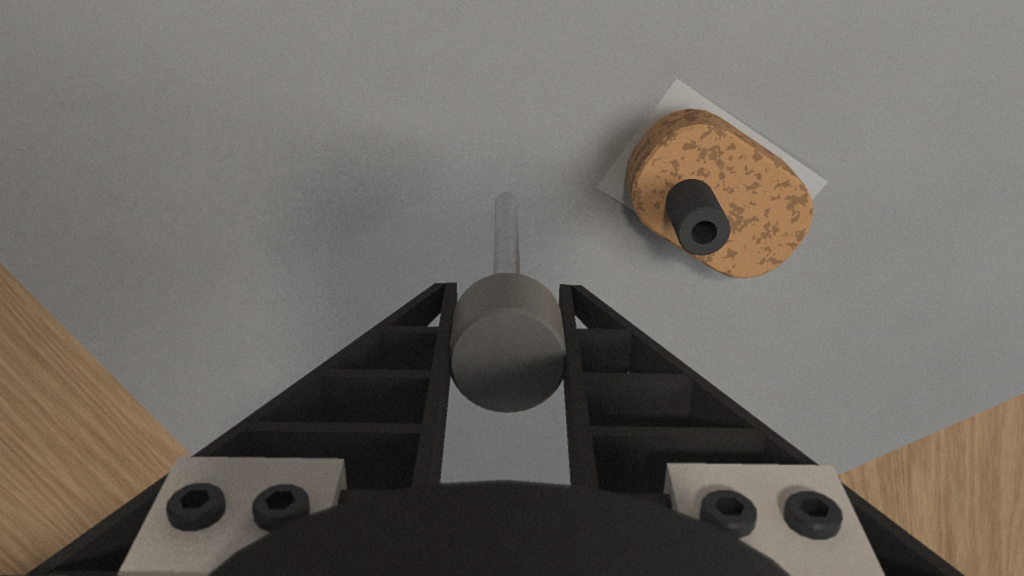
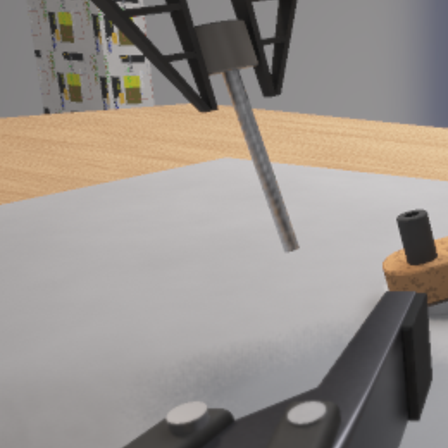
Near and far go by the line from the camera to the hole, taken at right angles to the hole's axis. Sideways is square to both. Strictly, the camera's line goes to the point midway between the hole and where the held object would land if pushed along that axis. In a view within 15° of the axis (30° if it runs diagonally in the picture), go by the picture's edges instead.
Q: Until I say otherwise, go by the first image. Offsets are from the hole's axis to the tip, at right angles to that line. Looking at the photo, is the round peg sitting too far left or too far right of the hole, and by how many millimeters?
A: Too far left, 37.3 mm
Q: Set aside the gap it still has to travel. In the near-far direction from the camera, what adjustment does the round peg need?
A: Move it farther from the camera.
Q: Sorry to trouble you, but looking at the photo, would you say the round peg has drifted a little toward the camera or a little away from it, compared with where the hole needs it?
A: toward
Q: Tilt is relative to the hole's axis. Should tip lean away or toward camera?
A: toward
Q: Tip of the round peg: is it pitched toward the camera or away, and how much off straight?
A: Away, 4°
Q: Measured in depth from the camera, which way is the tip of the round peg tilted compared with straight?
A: Away from the camera
